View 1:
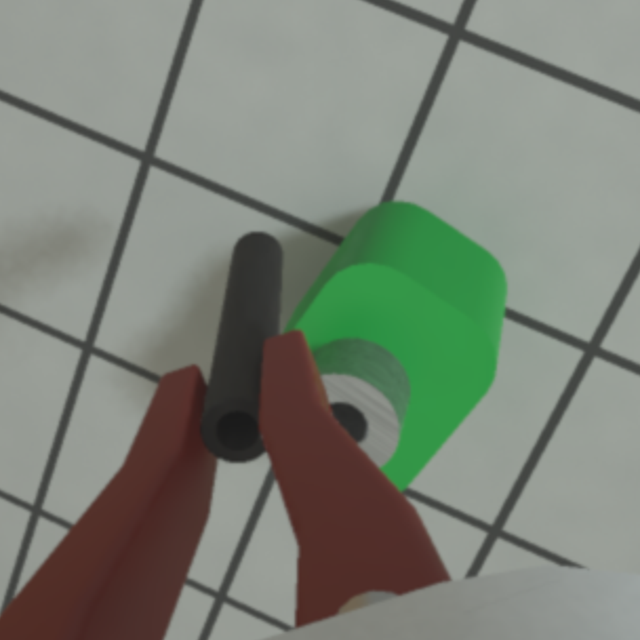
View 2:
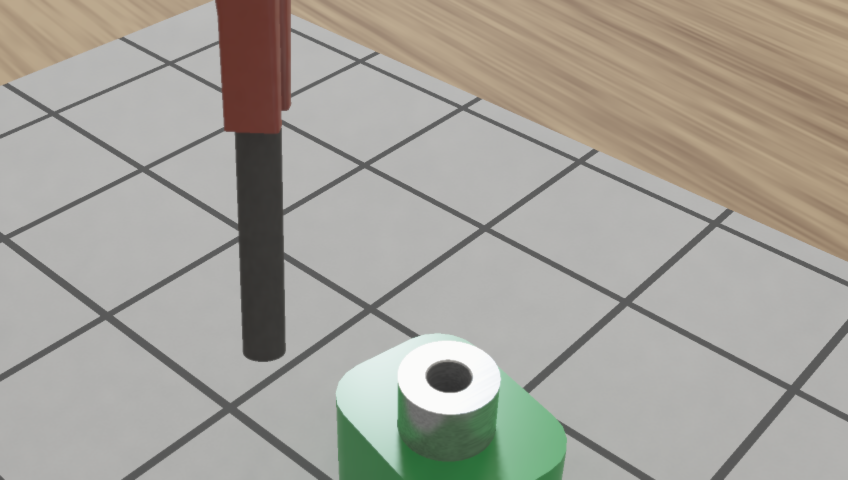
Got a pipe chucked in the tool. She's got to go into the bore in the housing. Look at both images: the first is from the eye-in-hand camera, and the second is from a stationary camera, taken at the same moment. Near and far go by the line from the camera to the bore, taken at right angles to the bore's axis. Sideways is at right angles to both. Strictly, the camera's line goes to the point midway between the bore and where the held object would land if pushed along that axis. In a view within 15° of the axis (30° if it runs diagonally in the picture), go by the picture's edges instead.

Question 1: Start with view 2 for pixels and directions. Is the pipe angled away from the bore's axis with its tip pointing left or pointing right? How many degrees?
left, 2°
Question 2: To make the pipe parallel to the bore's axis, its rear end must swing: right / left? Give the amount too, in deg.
left, 2°
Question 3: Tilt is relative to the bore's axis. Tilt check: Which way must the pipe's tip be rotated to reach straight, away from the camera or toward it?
The tip must be rotated 14° away from the camera.
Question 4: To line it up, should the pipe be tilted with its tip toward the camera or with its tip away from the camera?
Tilt it 14° with its tip away from the camera.
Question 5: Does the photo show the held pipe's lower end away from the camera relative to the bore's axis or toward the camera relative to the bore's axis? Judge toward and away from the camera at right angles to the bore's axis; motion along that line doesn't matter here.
away
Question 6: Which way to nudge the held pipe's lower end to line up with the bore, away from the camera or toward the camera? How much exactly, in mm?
toward, 2.3 mm
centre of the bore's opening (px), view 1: [341, 425]
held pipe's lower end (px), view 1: [257, 255]
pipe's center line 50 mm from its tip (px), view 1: [241, 392]
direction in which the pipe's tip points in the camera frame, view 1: [0.00, -0.25, 0.97]
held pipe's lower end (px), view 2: [264, 351]
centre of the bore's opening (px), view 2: [449, 376]
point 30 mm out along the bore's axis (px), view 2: [455, 258]
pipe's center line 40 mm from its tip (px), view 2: [258, 157]
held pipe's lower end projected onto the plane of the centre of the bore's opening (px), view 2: [266, 372]
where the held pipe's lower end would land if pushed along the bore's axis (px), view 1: [267, 241]
